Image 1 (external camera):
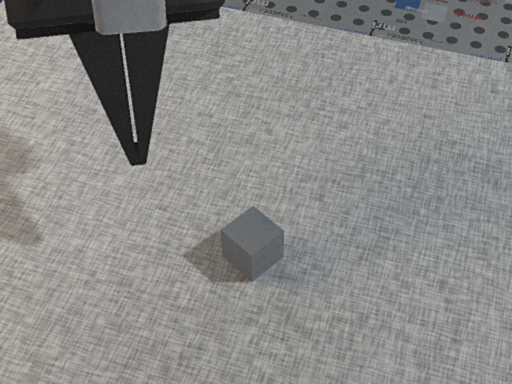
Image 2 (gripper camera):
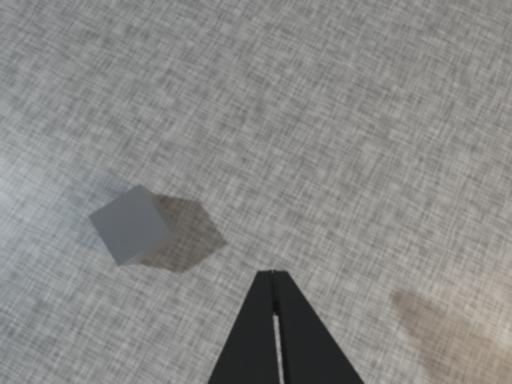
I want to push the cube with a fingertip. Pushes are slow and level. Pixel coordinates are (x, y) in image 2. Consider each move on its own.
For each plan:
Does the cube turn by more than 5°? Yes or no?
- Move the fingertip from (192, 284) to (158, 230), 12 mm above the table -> Yes
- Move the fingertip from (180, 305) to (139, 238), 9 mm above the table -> Yes
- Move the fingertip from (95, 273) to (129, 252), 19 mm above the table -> Yes
